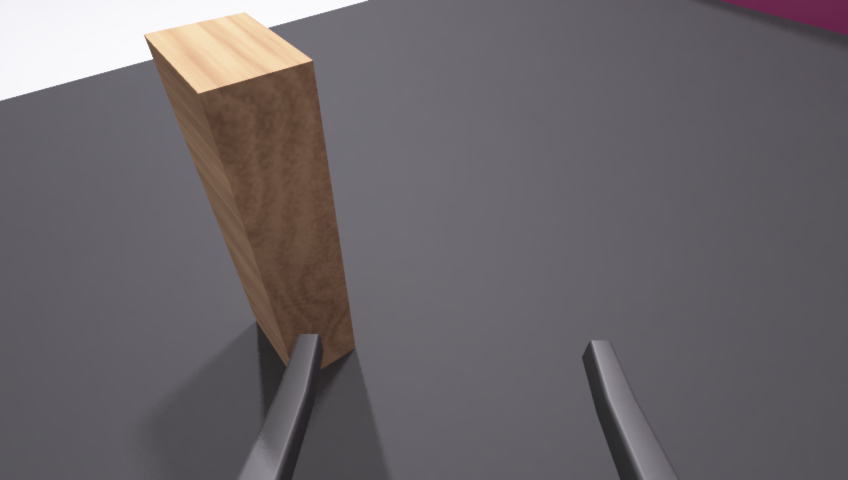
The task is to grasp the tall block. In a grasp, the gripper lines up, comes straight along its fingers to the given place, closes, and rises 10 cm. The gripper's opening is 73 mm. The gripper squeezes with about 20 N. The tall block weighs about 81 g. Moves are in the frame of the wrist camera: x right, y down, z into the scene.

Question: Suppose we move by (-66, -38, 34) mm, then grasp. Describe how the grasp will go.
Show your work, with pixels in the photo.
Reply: Open fingertips: (152, 214) and (362, 219)
Their height above the table: 64 mm
Way in: clear.
The fingers overlap it by 29 mm from their tips.
Width at the pads: 41 mm
Once gripped, the pads press on it head-on.
Weight: about 81 g
Center of mass: (275, 230)
The pads can hold that.
Answer: It's held firmly, and lifts cleanly.

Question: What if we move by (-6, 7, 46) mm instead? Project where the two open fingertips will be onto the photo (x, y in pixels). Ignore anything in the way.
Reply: (331, 334) and (526, 339)

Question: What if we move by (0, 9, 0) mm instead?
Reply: (321, 375) and (585, 381)

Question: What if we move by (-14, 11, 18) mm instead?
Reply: (289, 366) and (520, 371)
